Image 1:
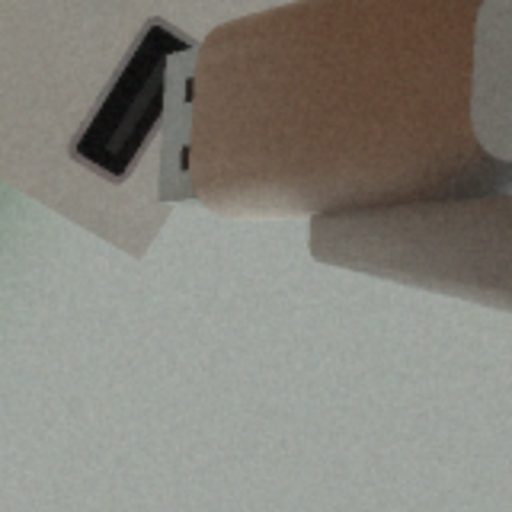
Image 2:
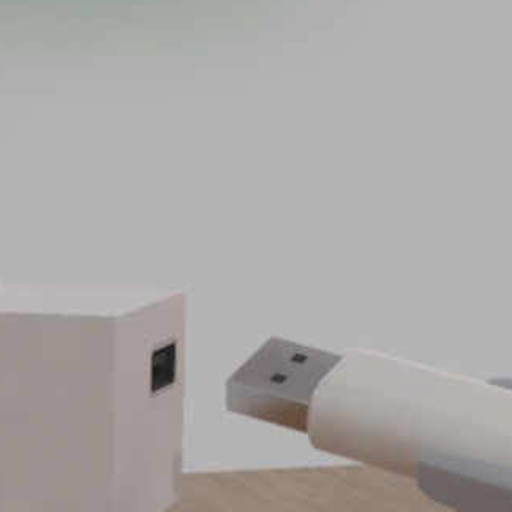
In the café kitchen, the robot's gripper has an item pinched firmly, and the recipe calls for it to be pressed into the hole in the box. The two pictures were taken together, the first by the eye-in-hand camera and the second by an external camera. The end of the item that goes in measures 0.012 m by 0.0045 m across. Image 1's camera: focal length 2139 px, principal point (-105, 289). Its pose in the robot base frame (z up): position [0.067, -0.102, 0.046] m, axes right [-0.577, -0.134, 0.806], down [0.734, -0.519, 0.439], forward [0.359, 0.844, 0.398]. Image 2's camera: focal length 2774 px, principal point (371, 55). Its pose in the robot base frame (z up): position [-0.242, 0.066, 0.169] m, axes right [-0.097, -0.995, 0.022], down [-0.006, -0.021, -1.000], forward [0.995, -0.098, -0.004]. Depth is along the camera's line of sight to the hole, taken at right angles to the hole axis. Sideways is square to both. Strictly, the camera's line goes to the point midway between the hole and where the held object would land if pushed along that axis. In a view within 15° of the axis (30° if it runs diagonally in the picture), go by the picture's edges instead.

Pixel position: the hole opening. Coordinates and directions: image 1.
(136, 101)

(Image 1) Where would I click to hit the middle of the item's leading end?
(187, 131)

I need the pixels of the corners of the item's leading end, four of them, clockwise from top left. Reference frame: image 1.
(165, 54), (217, 59), (208, 208), (156, 204)

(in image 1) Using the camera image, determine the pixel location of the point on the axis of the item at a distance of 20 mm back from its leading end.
(293, 112)

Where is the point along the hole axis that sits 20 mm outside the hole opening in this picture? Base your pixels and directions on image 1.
(236, 161)

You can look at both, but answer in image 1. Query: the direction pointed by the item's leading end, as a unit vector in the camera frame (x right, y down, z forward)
[-0.25, -0.01, 0.97]

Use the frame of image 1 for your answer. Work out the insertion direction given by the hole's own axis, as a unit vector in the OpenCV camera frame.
[-0.28, -0.31, 0.91]

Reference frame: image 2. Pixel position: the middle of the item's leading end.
(248, 372)

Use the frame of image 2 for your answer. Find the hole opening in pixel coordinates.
(163, 367)

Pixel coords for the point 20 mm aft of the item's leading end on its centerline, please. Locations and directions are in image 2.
(391, 413)

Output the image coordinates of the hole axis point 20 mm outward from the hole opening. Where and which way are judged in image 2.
(319, 373)

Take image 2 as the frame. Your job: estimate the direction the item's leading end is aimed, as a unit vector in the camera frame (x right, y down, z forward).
[-0.89, -0.21, 0.40]

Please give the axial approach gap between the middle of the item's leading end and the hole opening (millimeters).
11.0 mm

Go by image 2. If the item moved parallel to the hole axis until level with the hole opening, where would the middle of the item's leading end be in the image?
(163, 368)

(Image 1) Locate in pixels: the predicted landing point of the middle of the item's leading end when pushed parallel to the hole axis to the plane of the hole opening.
(134, 99)

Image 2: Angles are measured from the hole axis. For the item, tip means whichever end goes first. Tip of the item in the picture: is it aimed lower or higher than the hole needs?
higher

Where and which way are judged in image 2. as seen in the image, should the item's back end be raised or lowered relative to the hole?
it should be raised.

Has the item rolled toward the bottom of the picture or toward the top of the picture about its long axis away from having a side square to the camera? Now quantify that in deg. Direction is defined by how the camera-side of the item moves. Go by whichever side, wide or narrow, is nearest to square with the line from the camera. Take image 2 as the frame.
Down, 36°

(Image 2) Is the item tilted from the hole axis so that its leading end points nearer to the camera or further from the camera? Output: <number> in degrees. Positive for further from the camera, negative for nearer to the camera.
13

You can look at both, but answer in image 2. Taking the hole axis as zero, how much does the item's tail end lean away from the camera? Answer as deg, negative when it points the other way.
-13

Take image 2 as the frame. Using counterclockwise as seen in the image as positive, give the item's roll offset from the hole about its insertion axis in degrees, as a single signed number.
24

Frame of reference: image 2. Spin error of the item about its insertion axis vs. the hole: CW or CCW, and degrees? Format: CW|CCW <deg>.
CCW 24

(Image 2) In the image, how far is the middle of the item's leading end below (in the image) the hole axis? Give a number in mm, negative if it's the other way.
0.2

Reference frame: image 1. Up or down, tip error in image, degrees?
Down 14°

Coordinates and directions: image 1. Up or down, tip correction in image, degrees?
Up 14°
